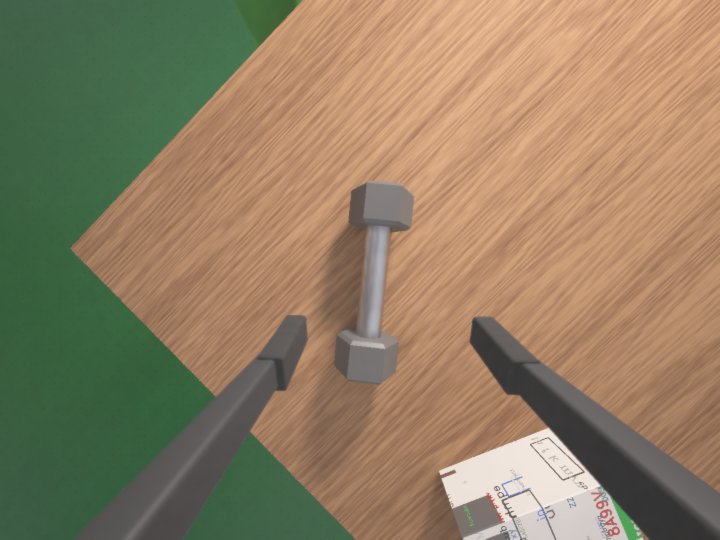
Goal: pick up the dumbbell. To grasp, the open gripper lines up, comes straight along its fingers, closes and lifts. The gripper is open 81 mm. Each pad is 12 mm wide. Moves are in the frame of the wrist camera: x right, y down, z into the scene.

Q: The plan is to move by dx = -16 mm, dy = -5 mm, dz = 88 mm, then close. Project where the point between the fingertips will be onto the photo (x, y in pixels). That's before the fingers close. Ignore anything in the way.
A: [357, 298]

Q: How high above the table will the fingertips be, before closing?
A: 44 mm

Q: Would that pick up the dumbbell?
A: No.
